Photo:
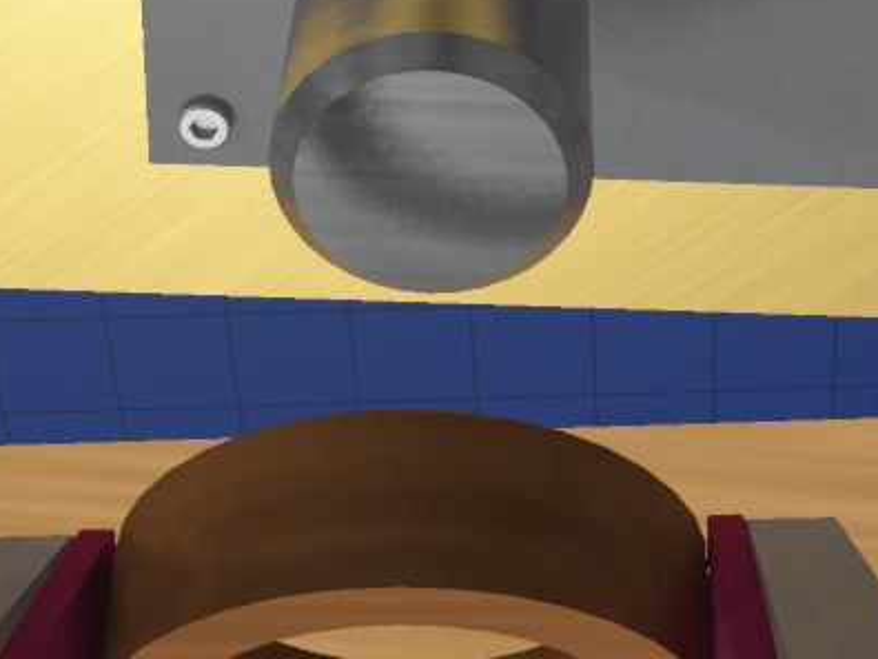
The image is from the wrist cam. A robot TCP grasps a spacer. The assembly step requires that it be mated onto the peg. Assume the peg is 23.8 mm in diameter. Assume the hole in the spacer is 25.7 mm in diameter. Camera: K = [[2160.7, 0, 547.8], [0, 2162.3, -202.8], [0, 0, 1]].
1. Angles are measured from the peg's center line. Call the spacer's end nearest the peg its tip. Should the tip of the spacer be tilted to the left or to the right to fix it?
The tip should be tilted to the right.

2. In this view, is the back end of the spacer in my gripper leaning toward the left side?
No

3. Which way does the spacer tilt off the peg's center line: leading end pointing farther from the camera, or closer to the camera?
closer

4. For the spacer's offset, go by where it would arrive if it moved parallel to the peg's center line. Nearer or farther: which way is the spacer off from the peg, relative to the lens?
Nearer

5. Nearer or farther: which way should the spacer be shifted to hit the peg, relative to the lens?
Farther

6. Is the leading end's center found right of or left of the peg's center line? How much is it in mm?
right, 0.6 mm
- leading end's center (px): (413, 562)
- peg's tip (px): (430, 184)
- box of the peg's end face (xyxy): [294, 71, 566, 290]
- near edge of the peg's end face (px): (437, 71)
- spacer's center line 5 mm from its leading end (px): (410, 647)
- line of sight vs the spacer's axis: 63 deg
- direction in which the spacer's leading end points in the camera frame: [-0.01, -0.69, 0.73]
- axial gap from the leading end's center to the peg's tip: 35.8 mm
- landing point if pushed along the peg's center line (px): (438, 175)
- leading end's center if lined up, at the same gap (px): (403, 572)
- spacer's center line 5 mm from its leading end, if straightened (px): (408, 633)
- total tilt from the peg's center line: 16 deg
